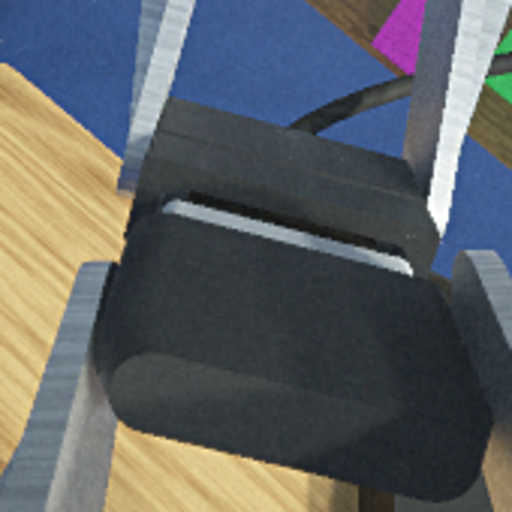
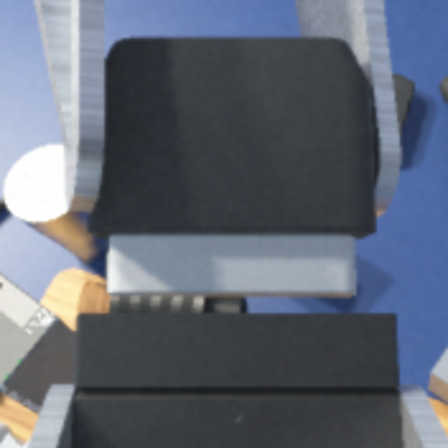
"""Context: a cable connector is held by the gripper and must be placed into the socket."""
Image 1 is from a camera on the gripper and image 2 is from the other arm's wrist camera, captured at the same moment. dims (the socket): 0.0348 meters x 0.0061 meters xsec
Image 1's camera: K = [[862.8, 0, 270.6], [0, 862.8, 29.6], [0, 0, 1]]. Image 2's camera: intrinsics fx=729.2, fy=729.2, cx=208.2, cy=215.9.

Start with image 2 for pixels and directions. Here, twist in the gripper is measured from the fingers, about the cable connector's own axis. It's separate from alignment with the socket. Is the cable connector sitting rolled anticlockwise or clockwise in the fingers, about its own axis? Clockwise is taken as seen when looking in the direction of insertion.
clockwise
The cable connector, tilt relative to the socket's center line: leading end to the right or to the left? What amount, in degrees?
0°
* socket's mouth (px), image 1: (282, 236)
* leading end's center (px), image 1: (285, 247)
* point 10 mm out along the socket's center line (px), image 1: (284, 273)
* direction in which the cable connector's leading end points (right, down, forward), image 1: [-0.01, -0.21, 0.98]
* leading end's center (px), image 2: (231, 295)
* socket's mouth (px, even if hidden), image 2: (234, 316)
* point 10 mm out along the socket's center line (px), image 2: (234, 244)
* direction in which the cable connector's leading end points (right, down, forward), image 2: [0.00, 0.98, -0.19]
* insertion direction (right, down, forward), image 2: [0.00, 0.98, -0.20]
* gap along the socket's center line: 3 mm
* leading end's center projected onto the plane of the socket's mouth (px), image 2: (232, 316)
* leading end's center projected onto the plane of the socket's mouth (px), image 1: (285, 237)
